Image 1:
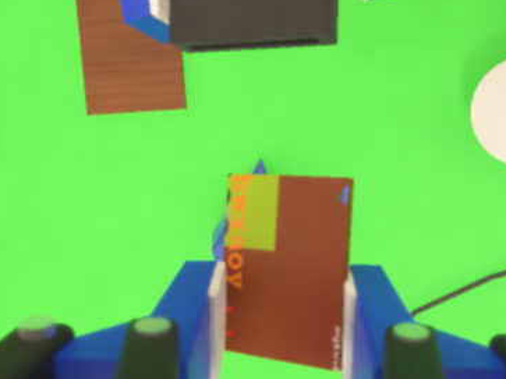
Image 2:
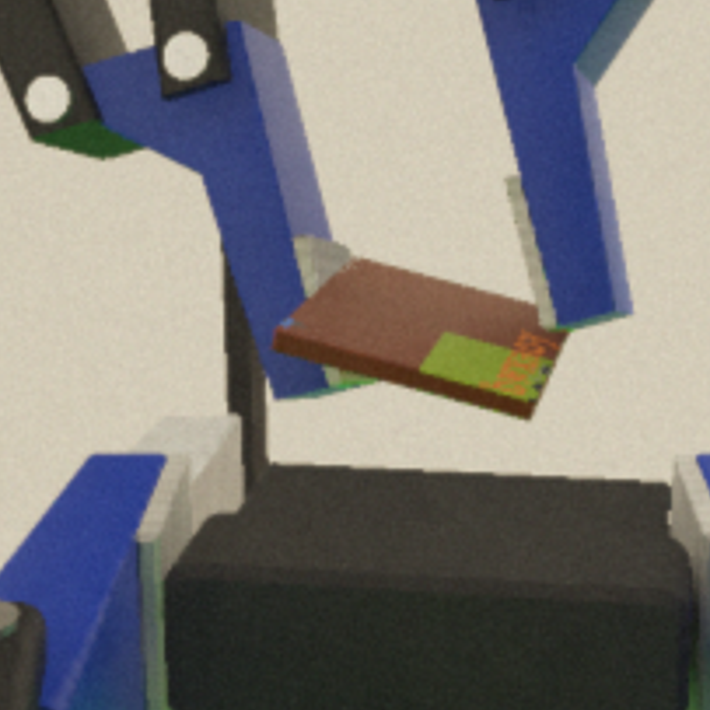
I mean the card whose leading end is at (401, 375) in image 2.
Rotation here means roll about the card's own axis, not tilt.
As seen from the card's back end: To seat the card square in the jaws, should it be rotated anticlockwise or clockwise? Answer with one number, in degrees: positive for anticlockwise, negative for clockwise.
-30.1

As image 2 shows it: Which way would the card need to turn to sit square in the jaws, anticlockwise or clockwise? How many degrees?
anticlockwise, 30.1 deg
